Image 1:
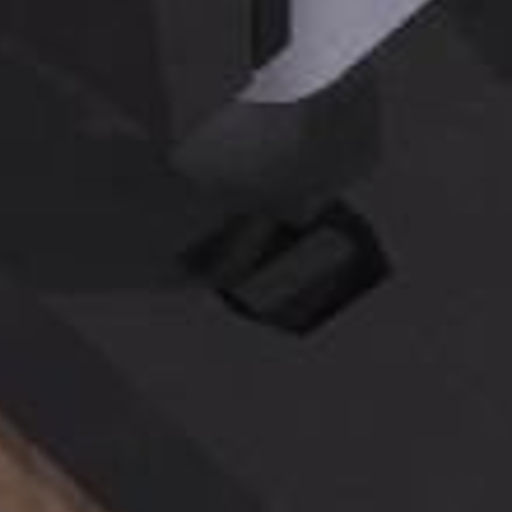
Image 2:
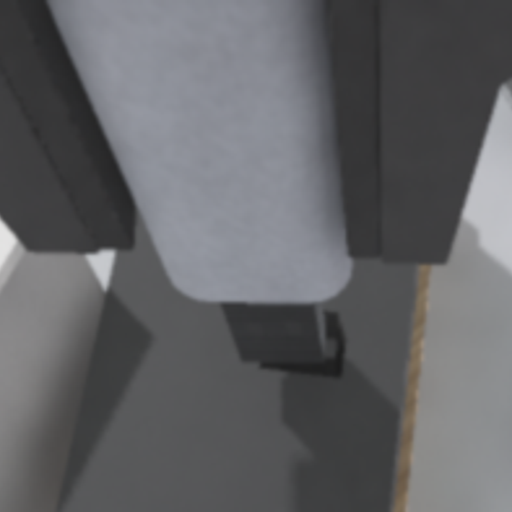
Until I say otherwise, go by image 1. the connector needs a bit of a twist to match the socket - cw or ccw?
cw

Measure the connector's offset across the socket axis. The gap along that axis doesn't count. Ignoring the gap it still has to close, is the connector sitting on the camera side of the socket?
No

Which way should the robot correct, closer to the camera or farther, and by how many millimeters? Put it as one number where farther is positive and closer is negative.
-3 mm

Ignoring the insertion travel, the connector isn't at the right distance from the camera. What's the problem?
It's too far from the camera.
